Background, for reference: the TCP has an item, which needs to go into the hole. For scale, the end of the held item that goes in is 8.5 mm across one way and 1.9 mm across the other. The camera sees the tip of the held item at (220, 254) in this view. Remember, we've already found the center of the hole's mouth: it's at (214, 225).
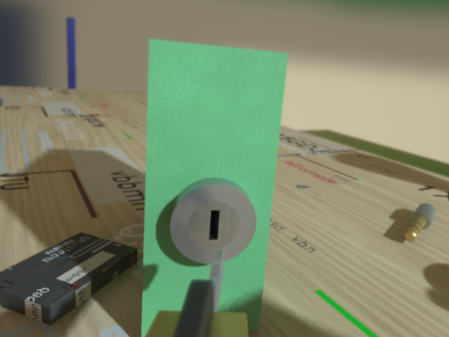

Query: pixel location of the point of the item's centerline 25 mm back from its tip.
(206, 328)
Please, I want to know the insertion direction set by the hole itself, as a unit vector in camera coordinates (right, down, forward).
[-0.21, -0.23, 0.95]
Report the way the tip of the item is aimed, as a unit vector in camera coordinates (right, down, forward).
[-0.01, -0.22, 0.97]
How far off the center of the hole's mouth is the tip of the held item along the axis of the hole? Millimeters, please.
16 mm
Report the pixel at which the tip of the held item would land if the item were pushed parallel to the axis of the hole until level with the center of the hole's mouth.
(214, 225)
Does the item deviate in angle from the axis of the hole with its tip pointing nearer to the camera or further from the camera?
Further
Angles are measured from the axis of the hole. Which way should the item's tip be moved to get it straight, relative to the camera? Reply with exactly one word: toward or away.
toward
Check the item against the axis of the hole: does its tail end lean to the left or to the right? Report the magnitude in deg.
Left, 11°
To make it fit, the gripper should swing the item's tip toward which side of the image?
Left
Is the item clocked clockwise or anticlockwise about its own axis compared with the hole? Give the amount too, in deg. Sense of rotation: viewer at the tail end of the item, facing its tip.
Anticlockwise, 3°
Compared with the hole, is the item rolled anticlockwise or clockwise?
Anticlockwise
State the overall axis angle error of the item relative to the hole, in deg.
12°
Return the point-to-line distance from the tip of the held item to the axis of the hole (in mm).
0 mm
